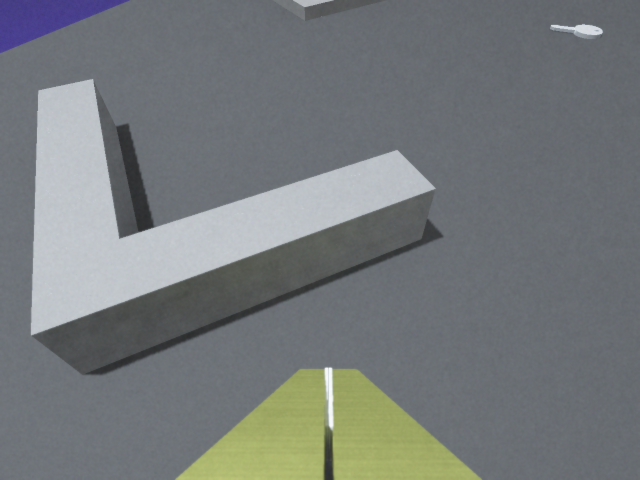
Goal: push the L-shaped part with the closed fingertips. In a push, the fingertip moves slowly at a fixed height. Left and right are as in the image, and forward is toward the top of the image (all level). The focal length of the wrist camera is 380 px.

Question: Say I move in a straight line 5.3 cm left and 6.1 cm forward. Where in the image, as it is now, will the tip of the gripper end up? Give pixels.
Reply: [200, 239]

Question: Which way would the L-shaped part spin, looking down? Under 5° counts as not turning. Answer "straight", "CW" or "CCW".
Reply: straight

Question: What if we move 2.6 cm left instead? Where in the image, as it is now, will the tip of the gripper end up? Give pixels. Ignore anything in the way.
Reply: [247, 383]

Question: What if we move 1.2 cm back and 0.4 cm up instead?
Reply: [329, 416]
